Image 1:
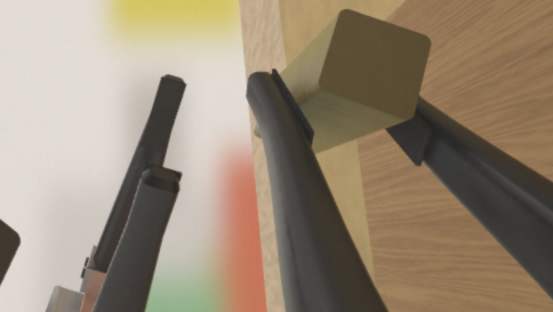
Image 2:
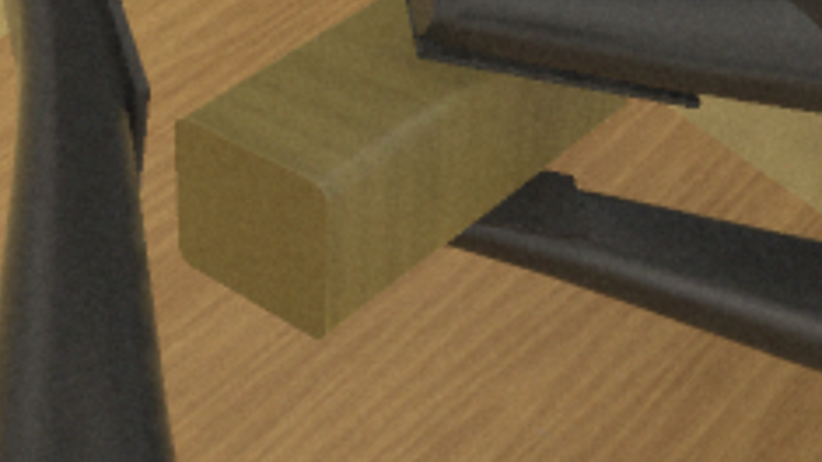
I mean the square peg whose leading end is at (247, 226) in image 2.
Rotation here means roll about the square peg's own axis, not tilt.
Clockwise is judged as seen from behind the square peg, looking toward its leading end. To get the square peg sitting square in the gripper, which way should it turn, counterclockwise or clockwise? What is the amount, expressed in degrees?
Counterclockwise, 23 deg
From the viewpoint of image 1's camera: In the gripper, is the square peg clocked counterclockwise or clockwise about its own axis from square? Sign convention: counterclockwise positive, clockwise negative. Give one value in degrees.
-23
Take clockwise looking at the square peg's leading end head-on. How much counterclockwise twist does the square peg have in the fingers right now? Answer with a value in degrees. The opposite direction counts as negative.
23
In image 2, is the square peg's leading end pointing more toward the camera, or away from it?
Toward
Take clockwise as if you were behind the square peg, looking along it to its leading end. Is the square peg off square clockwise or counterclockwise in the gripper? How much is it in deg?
Clockwise, 23 deg
